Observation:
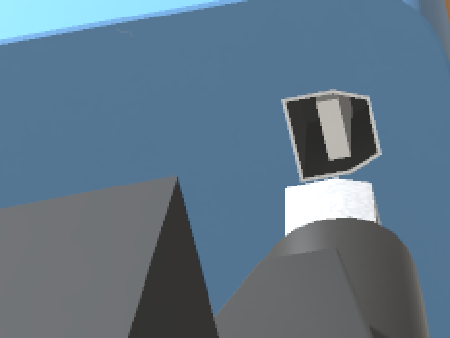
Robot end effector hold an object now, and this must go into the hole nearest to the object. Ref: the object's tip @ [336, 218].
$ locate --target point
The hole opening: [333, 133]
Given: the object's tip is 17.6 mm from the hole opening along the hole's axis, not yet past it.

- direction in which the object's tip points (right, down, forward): [-0.09, -0.33, 0.94]
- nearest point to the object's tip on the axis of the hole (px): [329, 226]
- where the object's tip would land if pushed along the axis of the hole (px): [339, 125]
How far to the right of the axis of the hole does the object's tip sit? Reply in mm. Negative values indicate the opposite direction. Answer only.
+1
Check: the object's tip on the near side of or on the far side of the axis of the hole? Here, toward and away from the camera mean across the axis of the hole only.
near side
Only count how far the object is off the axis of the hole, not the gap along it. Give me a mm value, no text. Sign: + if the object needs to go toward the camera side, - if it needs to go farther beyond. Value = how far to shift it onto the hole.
-1
